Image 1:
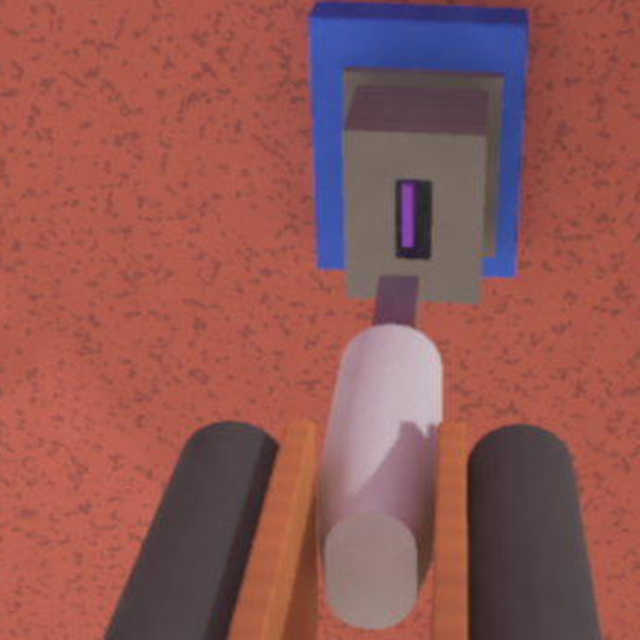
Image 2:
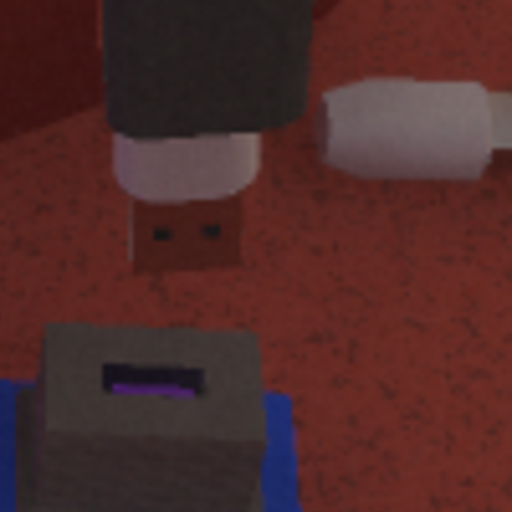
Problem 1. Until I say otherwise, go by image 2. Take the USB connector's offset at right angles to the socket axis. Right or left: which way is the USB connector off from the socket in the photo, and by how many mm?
Right, 1 mm
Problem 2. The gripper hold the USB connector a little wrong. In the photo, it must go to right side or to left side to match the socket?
Left side
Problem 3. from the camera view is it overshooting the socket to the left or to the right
to the right
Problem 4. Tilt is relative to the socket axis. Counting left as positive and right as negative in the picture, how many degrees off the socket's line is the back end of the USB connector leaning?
8°
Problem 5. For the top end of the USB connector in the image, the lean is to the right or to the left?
left
